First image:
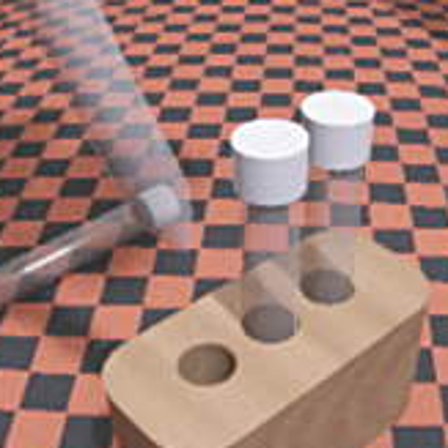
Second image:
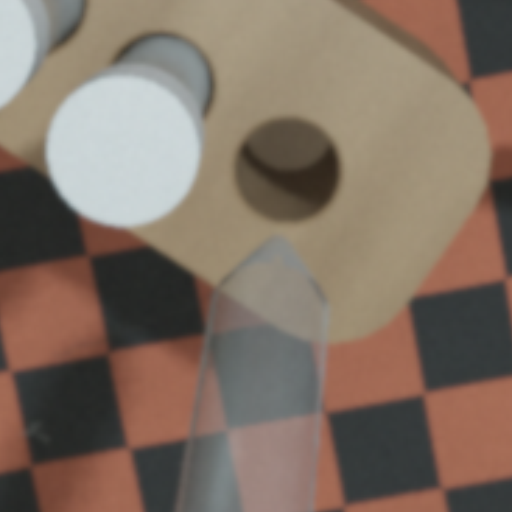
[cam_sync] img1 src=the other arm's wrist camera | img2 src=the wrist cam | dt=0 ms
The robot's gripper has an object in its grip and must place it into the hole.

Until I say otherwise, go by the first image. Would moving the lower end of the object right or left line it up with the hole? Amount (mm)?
right, 2.1 mm
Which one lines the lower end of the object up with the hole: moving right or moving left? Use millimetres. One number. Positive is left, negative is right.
-2.1
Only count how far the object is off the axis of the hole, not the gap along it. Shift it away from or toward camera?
Toward
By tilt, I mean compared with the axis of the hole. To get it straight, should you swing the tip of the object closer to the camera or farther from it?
farther
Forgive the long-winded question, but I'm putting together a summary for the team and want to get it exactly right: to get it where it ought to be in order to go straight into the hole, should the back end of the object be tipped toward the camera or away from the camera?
Toward
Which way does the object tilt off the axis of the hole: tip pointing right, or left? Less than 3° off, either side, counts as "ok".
right
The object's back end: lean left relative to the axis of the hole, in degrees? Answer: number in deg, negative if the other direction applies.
21
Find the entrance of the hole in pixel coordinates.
(206, 362)
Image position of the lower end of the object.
(185, 248)
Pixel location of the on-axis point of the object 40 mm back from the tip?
(84, 55)
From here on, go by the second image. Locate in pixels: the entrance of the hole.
(287, 172)
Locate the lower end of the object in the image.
(277, 246)
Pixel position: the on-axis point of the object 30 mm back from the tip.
(252, 449)
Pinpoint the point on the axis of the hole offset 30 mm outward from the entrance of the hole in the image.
(285, 223)
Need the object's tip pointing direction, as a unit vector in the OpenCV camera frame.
[0.07, -0.53, 0.84]
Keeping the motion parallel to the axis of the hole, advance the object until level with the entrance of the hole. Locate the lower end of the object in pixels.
(280, 193)
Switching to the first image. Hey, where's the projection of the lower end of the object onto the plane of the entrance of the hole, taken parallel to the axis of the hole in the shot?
(195, 357)
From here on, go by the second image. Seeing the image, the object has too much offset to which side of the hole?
The left
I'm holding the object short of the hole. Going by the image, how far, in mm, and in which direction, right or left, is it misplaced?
0.8 mm, left
